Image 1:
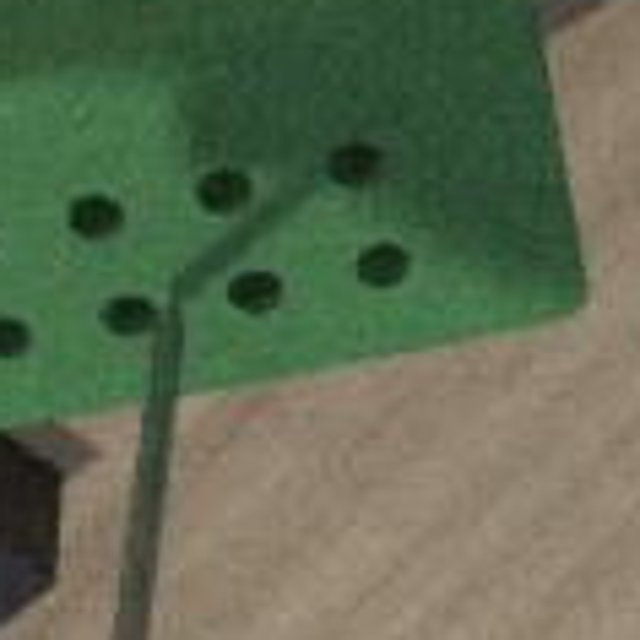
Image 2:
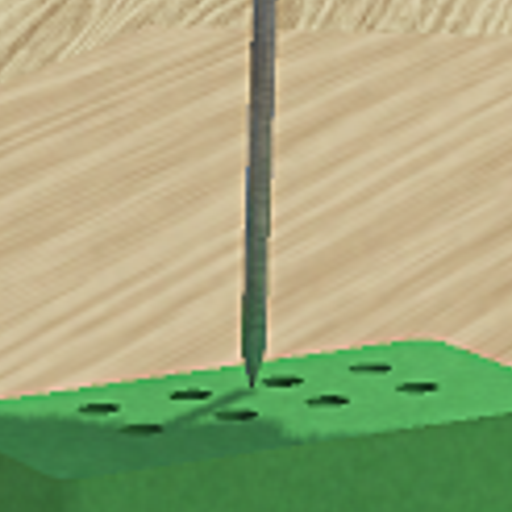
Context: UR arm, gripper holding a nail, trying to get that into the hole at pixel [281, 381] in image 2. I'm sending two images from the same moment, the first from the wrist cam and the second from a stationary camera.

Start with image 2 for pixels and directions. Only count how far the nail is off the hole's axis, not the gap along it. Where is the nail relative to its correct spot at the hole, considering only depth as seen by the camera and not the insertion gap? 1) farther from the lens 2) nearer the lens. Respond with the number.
2

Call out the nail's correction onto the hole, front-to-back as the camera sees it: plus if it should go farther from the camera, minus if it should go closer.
+2.2 mm

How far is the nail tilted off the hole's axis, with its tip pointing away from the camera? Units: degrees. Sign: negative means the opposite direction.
-0.6

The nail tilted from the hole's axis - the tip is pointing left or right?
Left

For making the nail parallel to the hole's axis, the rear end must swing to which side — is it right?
No
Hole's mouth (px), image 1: (129, 316)
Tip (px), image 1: (173, 297)
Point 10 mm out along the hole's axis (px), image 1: (125, 419)
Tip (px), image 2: (251, 387)
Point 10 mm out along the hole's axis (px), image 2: (277, 261)
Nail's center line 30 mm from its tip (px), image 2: (264, 18)
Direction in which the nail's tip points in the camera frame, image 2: [-0.03, 0.96, 0.29]
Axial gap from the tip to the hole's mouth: 0.2 mm
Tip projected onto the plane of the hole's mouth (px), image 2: (251, 389)
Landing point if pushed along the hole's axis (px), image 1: (173, 296)
